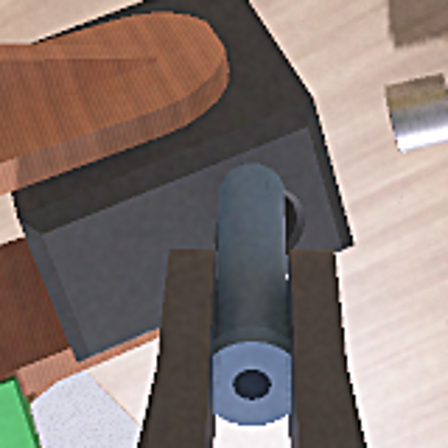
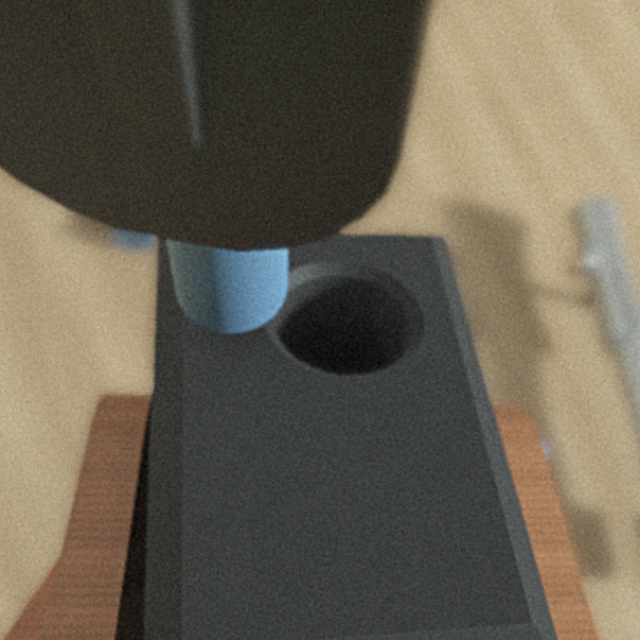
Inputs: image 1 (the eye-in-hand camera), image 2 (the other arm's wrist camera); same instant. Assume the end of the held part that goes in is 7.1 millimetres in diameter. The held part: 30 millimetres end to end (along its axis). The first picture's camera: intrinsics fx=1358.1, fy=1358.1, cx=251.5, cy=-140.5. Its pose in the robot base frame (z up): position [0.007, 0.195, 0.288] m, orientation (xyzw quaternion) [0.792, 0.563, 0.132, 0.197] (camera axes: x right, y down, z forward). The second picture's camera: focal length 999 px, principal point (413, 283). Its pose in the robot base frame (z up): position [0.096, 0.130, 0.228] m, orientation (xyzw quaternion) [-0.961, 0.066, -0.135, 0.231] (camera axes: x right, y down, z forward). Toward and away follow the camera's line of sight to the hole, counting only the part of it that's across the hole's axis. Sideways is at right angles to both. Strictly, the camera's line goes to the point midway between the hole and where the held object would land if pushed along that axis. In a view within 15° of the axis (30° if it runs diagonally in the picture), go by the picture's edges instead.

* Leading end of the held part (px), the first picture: (251, 190)
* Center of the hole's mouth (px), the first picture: (260, 228)
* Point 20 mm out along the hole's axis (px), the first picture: (317, 342)
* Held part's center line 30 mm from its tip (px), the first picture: (251, 383)
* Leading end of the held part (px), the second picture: (231, 283)
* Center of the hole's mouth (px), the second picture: (344, 315)
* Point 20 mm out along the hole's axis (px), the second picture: (384, 58)
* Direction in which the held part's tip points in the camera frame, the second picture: [-0.12, 0.50, 0.86]
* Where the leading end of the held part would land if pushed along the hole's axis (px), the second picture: (230, 315)
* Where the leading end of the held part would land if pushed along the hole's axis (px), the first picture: (244, 176)

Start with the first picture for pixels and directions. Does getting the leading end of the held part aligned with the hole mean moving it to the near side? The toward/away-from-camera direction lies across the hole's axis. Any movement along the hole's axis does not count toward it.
No

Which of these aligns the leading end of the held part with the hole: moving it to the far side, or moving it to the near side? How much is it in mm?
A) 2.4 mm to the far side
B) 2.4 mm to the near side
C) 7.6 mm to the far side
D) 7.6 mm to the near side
C

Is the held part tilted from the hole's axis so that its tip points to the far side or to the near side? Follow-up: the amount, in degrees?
Far side, 6.9°

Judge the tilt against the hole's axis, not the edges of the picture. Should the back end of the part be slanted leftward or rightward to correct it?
It should be slanted rightward.

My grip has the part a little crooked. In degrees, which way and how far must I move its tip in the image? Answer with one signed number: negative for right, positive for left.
15.5°
